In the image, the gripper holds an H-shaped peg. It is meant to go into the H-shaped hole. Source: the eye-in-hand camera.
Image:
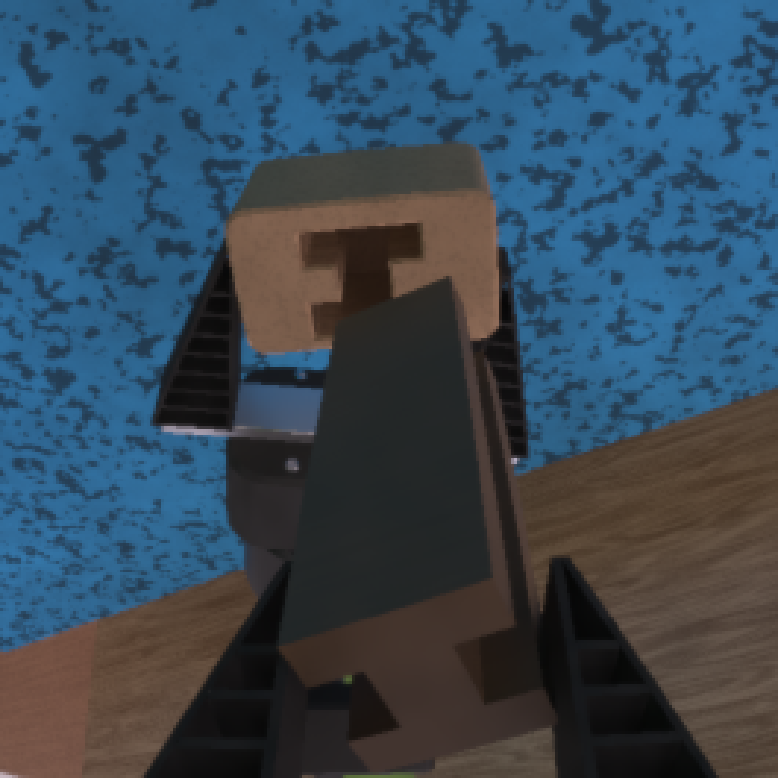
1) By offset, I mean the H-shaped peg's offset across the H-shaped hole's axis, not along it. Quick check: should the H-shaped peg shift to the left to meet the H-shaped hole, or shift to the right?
It should shift to the left.

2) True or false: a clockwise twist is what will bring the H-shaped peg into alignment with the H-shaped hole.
True

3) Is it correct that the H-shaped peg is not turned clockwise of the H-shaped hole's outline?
Yes

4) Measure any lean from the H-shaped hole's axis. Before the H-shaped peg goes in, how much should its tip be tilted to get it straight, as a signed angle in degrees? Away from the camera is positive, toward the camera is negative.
-5°

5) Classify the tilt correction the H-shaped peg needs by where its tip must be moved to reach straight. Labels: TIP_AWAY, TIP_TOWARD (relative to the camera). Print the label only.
TIP_TOWARD

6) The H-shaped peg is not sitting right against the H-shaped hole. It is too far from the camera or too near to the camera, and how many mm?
Too far from the camera, by 6 mm.

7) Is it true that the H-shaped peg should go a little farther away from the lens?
No

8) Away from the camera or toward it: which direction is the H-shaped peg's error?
Away from the camera.

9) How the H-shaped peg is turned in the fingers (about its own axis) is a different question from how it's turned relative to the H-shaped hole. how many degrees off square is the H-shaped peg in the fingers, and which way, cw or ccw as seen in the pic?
22° ccw

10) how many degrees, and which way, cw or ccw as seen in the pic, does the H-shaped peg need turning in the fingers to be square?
22° cw
